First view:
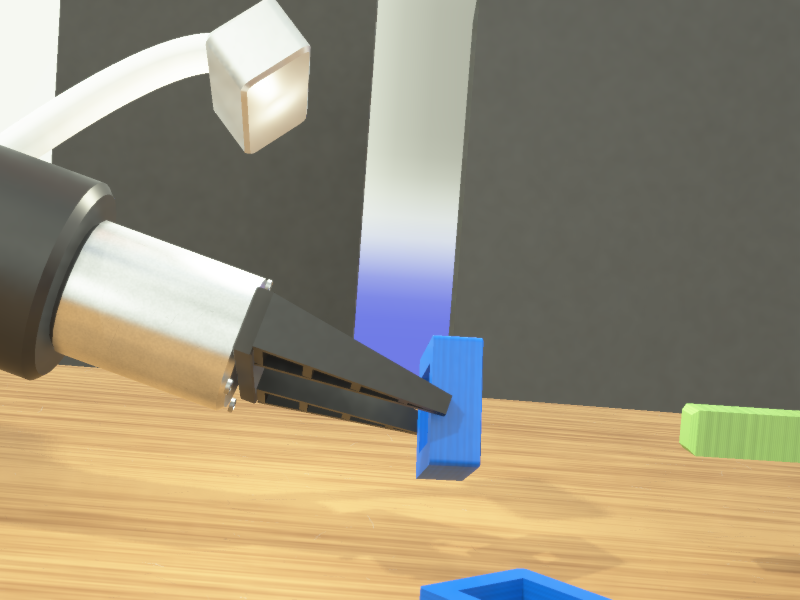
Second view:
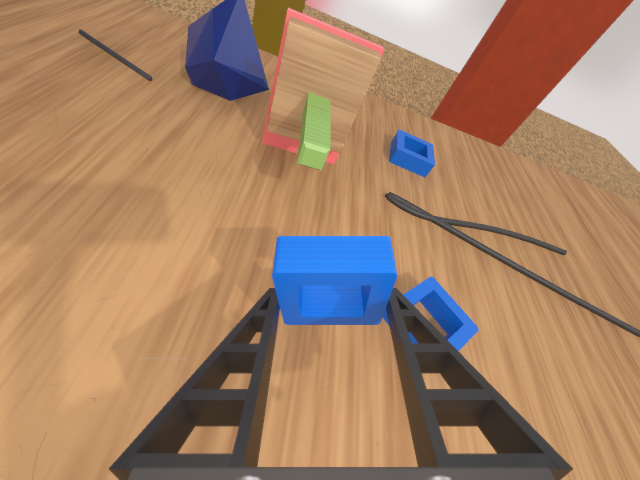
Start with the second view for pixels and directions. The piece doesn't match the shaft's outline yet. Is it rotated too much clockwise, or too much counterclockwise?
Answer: It's rotated too much counterclockwise.
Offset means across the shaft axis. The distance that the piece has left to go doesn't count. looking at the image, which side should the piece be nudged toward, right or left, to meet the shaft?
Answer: left
